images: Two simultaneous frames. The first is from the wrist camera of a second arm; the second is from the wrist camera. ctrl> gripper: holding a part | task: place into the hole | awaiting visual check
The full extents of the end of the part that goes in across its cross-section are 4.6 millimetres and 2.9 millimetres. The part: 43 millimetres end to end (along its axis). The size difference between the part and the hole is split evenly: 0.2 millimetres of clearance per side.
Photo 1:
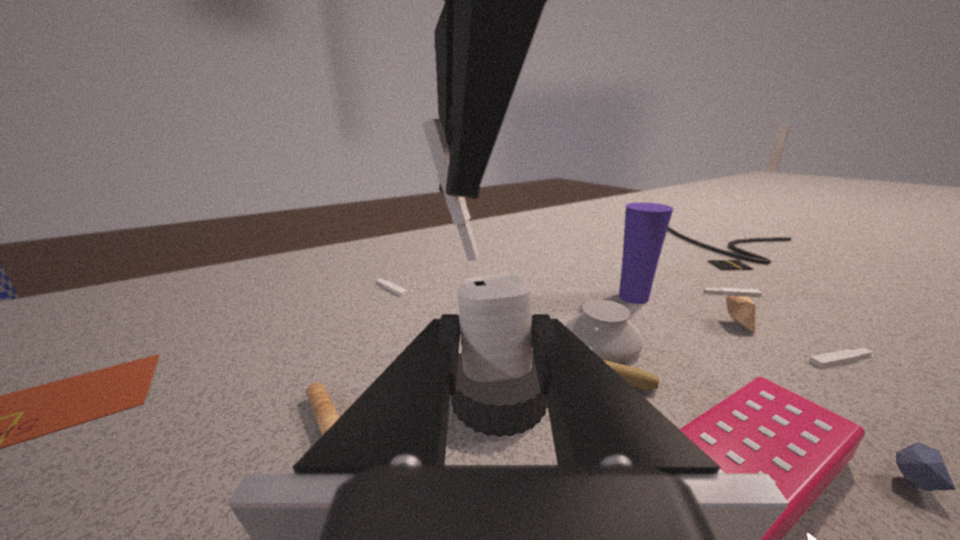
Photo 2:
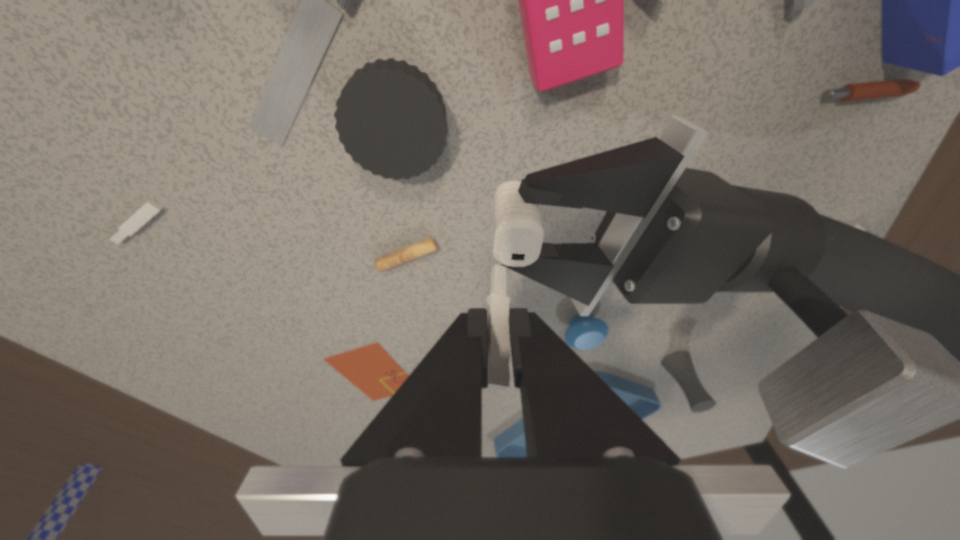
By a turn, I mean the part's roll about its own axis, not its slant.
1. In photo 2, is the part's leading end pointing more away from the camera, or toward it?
away

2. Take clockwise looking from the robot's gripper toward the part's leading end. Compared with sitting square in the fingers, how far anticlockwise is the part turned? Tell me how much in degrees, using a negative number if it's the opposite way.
-25
